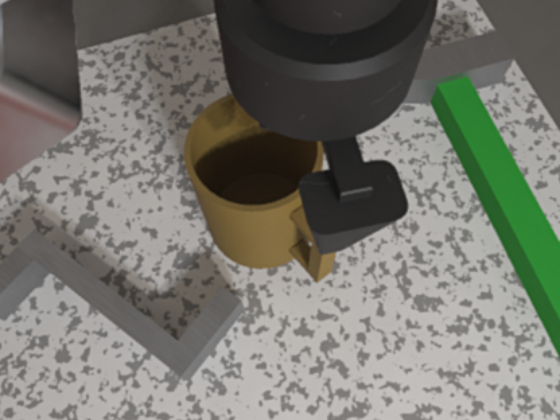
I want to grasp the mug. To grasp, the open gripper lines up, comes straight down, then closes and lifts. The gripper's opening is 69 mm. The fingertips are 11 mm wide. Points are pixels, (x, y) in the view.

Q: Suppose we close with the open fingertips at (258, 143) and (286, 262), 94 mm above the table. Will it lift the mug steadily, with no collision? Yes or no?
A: No
